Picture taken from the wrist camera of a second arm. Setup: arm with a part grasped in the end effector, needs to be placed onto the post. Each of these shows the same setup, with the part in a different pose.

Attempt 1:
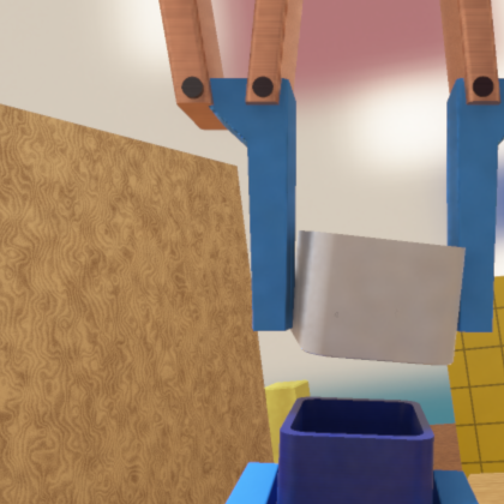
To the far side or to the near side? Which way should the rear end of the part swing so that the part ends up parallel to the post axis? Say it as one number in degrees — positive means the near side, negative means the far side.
-3
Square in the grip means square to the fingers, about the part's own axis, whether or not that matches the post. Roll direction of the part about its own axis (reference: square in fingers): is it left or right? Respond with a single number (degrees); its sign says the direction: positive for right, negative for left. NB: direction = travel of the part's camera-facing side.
11
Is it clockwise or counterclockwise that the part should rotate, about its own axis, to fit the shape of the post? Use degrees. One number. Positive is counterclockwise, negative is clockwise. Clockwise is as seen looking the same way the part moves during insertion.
-11
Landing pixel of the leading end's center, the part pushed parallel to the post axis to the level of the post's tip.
(361, 402)
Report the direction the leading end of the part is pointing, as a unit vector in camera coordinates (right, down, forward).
[-0.11, 0.99, -0.01]

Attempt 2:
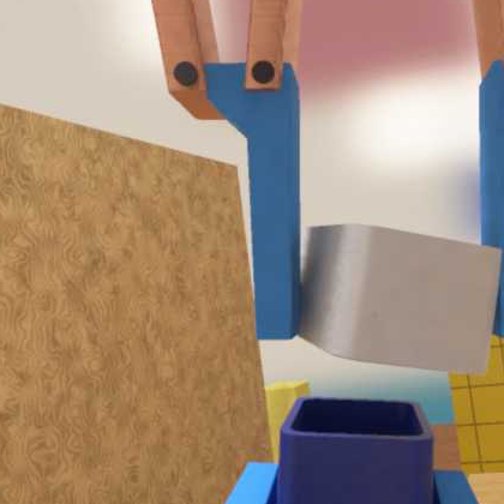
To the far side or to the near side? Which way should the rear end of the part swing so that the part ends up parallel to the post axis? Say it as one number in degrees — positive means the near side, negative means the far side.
0
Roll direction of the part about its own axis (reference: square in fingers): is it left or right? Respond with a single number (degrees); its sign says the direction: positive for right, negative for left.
20
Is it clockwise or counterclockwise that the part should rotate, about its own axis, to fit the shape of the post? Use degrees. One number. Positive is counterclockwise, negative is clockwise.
-20
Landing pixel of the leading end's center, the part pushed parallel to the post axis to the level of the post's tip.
(376, 413)
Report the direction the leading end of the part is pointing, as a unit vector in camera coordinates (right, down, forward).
[-0.15, 0.99, -0.07]

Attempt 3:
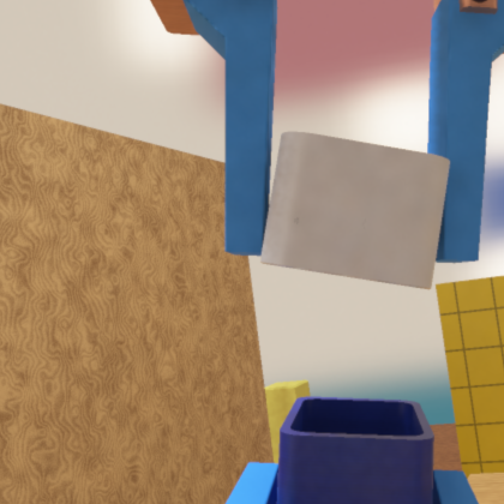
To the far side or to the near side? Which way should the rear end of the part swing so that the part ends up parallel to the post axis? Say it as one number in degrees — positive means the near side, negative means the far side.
0
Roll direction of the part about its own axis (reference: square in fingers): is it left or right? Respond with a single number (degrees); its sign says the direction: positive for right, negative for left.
0
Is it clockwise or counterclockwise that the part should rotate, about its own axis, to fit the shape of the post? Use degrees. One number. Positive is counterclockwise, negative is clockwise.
-5
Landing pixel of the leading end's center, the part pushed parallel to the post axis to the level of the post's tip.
(335, 415)
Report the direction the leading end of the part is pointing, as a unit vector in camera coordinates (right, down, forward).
[-0.15, 0.99, -0.06]

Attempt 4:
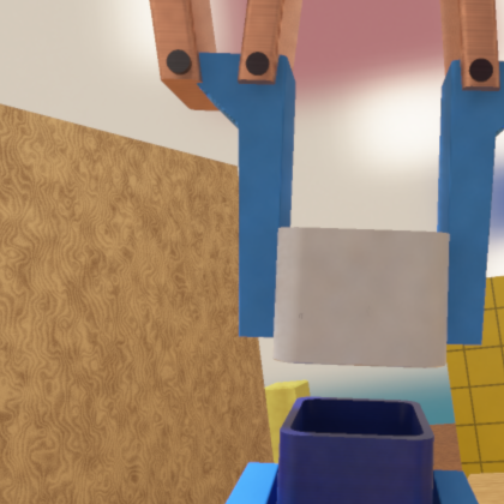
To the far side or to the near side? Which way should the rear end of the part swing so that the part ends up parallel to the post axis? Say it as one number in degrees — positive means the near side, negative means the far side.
0
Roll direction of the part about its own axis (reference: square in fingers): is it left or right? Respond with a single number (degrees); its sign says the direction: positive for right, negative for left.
0
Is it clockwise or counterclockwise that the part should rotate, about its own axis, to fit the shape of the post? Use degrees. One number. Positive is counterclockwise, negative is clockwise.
0
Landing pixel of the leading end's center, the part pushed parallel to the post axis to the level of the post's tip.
(357, 415)
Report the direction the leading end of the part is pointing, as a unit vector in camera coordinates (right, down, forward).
[-0.03, 1.00, -0.07]

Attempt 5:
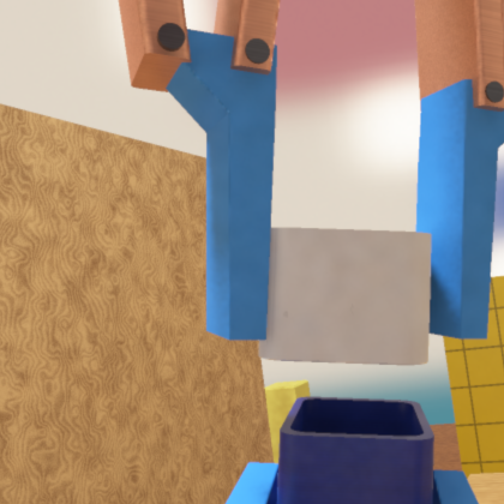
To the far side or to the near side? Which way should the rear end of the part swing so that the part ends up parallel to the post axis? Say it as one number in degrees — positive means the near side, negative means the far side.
0
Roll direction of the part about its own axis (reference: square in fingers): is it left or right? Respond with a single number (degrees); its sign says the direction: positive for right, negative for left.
-24
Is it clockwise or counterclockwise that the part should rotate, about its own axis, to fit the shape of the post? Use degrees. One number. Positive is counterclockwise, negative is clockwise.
-1
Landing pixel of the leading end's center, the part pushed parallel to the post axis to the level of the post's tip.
(342, 412)
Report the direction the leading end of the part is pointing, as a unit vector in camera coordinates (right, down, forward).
[-0.03, 1.00, -0.07]

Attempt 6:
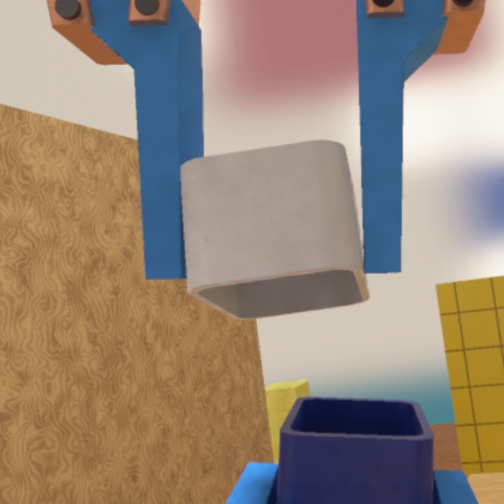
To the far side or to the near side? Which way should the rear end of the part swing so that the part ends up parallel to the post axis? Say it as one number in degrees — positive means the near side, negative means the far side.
12
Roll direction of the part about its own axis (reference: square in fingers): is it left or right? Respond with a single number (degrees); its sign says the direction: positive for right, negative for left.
-3
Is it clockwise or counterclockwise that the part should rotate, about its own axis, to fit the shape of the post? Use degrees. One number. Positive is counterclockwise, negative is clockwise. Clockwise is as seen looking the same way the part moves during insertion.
3
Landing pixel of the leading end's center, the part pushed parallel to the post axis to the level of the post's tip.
(284, 415)
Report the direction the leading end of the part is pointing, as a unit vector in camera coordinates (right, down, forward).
[0.13, 0.96, -0.27]

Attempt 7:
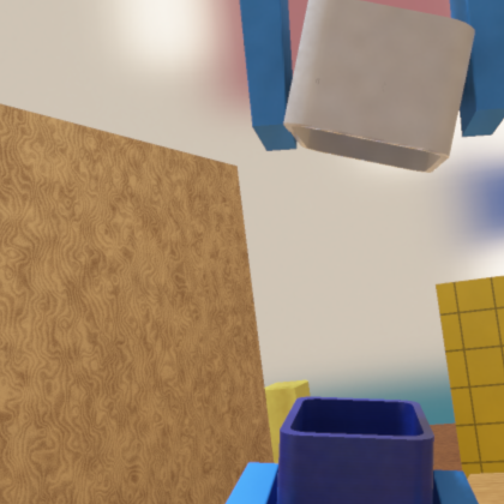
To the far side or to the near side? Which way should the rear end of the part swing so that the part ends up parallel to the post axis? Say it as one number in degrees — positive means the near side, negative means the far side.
-5
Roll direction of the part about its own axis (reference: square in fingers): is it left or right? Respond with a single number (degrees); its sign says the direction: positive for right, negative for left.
-1
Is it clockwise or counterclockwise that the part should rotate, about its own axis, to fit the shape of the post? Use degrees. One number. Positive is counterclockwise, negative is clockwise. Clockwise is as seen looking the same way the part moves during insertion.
0
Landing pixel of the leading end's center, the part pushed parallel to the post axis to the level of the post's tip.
(357, 415)
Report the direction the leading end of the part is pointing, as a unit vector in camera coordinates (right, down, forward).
[-0.20, 0.98, 0.01]

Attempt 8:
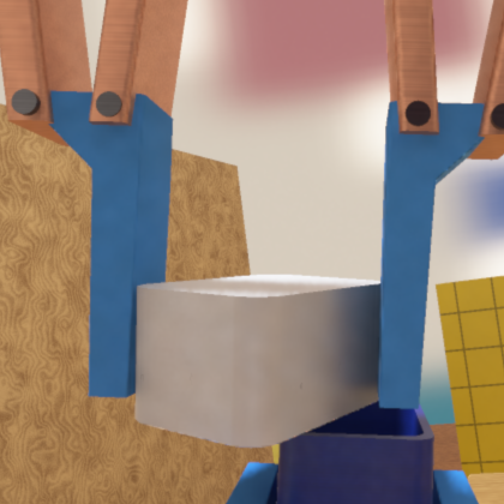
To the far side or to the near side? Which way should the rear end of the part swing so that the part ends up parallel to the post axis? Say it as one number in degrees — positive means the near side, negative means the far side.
-4
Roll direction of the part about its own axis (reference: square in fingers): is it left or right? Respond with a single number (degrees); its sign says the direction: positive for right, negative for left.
-31
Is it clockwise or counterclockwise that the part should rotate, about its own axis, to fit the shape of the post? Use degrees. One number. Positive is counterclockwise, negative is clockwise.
31
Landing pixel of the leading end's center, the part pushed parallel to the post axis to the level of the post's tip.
(265, 419)
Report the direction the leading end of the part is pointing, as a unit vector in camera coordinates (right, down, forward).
[-0.02, 1.00, 0.01]
